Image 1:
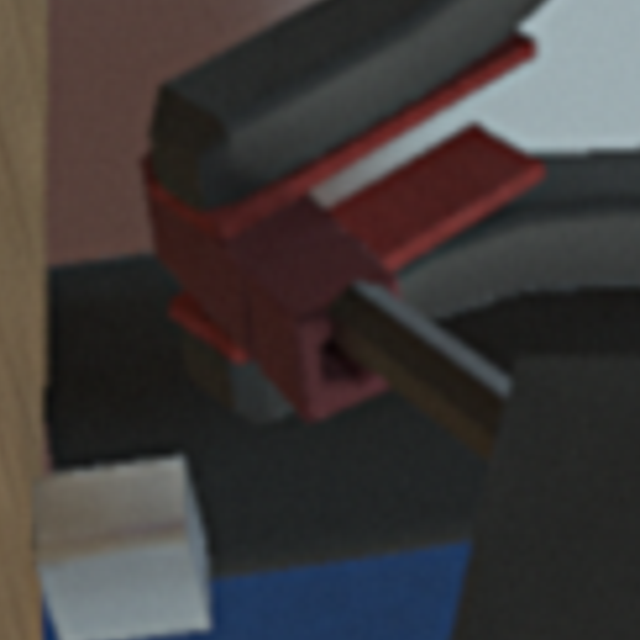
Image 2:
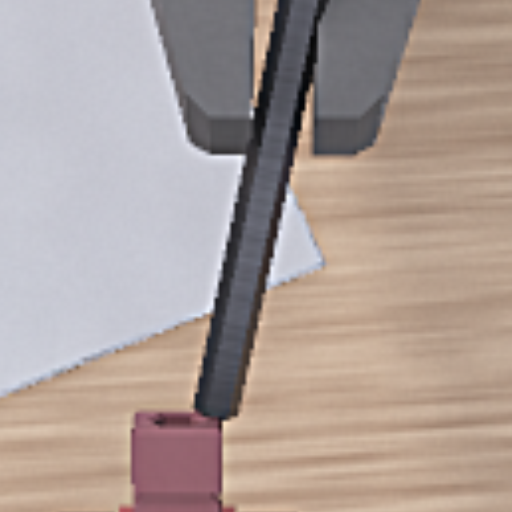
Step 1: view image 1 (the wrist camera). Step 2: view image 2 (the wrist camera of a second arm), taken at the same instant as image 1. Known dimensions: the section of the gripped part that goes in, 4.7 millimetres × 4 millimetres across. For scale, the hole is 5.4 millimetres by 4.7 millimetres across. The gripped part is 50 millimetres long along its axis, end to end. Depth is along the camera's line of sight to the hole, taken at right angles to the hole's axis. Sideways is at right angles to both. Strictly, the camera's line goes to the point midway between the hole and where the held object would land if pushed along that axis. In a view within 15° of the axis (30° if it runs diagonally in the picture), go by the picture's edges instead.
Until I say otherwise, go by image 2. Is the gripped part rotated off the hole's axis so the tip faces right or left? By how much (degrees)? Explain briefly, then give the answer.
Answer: Tip at (214, 414)
30 mm back along its center line: (279, 112)
If it were straight, that would be at (217, 105)
The difference has a component of 62.2 px right
At about 10.61 px/mm, that's 62.2 / 10.61 = 5.9 mm
Its back end leans asin(5.9 / 30) = 11° that way, so its tip points left
Final answer: 11° left
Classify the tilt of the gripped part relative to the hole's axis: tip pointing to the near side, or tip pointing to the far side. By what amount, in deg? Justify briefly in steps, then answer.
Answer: If it were straight, the gripped part would be seen about 76° from end-on
It's seen about 76° from end-on
Its back end leans 76 - 76 = 0°
Final answer: 0°
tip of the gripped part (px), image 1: (354, 311)
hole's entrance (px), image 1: (353, 353)
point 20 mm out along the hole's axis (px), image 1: (516, 524)
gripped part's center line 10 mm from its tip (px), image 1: (429, 368)
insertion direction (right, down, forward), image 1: [-0.51, -0.55, 0.66]
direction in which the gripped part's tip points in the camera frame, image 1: [-0.49, -0.40, 0.78]
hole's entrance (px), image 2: (177, 419)
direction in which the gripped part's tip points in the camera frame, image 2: [-0.20, 0.95, 0.25]
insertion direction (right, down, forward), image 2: [0.00, 0.96, 0.26]
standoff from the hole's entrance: 0.5 mm
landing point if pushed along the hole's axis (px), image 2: (214, 419)
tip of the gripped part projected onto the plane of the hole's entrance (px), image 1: (350, 307)
